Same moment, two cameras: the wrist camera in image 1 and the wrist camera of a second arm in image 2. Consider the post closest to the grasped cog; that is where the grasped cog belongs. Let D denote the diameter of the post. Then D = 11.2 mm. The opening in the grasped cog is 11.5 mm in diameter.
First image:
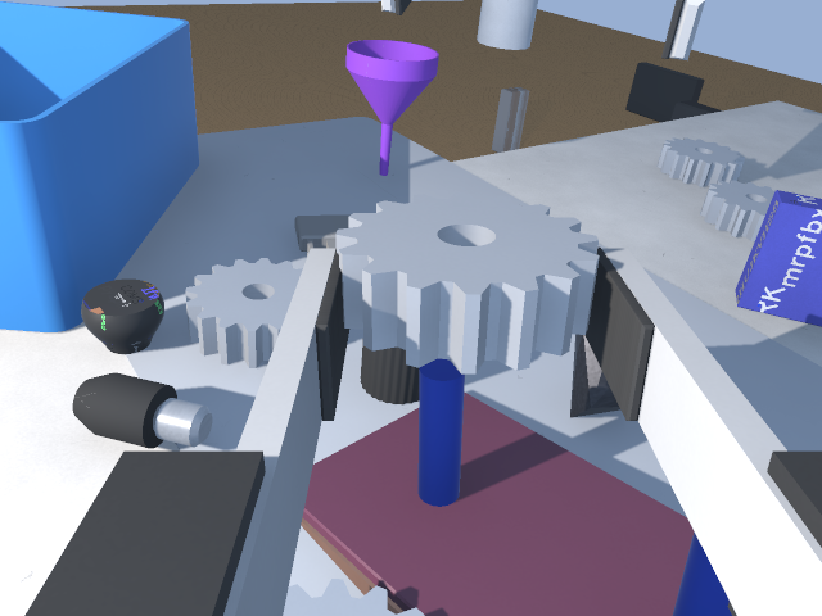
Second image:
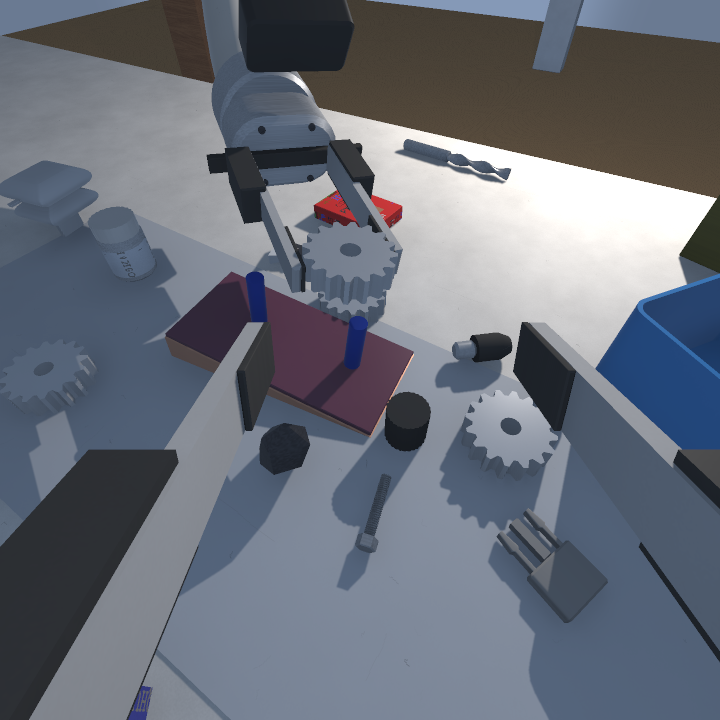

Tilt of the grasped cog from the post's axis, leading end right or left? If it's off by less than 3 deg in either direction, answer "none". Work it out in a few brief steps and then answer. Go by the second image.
Leading end at [348, 272]
10 mm back along its center line: [349, 258]
If it were straight, that would be at [350, 258]
The difference has a component of 0.4 px left
At about 1.86 px/mm, that's 0.4 / 1.86 = 0.2 mm
Its tail end leans asin(0.2 / 10) = 1° that way, so its leading end points right
Final answer: none

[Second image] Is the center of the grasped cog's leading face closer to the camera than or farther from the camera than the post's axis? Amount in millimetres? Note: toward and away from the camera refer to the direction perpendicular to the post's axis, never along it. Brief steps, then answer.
The second image: leading end at [348, 272], post at [358, 322]
The first image: leading end at [462, 304], post at [442, 368]
Let g be the gap along the axis, d the offset away from the second image's camera, and s the offset to the right in the second image
s ≈ -9.8 mm
In the second image it looks 26.6 mm out along the axis: 0.68 g + 0.74 d + 0.02 s = 26.6
In the first image it looks 13.2 mm out along the axis: 0.85 g - 0.48 d + 0.21 s = 13.2
Solving: g = 25.3 mm, d = 13.0 mm
Final answer: 13.0 mm farther

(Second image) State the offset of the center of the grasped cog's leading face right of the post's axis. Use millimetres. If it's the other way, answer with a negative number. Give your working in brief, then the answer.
Leading end at [348, 272], post at [358, 322]
Gap along the axis ≈ 25.4 mm
Pushed straight on, it lands at [344, 304]
Its miss has a component of 16.5 px left
Scale that way ≈ 1.68 px/mm
Offset = 16.5 / 1.68 = 9.8 mm
Final answer: -9.8
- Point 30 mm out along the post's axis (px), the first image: [445, 254]
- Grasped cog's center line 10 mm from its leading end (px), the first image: [465, 260]
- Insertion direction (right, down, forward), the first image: [0.00, 0.89, 0.45]
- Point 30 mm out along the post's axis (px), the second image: [364, 285]
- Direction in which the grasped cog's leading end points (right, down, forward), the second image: [-0.09, 0.62, 0.78]
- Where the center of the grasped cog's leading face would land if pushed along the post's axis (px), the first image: [458, 406]
